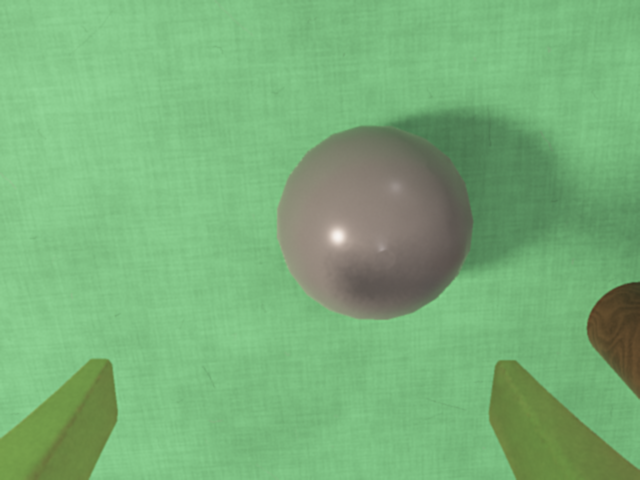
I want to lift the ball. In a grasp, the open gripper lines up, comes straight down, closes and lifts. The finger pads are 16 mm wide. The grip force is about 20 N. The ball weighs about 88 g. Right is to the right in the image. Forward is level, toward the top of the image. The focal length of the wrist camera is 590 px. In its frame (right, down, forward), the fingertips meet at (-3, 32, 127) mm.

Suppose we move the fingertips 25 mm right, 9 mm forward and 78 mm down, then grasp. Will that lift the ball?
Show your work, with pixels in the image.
Open fingertips: (259, 228) and (499, 230)
Their height above the table: 36 mm
Way in: clear.
The fingers overlap it by 29 mm from their tips.
Width at the pads: 64 mm
Once gripped, the pads press on it about 10° from head-on.
Weight: about 88 g
Center of mass: (373, 223), 1 mm horizontally from the middle of where it's gripped
The pads can hold that.
Answer: Yes.

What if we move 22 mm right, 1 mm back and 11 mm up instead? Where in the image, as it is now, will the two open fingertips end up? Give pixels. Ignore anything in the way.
(210, 422) and (614, 423)

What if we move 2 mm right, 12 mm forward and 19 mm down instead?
(141, 300) and (481, 302)
